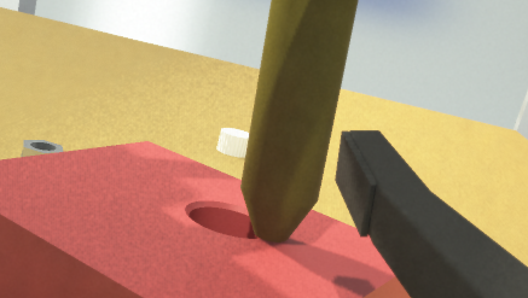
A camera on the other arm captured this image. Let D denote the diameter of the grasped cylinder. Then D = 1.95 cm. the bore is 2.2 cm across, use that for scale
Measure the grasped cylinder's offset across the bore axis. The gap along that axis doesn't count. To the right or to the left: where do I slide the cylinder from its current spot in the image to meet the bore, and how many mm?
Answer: To the left, 11.3 mm
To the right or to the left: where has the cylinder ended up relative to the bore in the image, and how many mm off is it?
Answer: To the right, 11.3 mm
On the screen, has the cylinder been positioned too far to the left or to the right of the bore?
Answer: It has been positioned too far to the right.
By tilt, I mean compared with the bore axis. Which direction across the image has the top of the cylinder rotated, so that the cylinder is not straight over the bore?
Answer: Left
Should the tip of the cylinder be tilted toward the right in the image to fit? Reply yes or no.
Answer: no
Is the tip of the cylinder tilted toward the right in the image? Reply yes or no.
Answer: yes
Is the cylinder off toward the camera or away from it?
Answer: toward
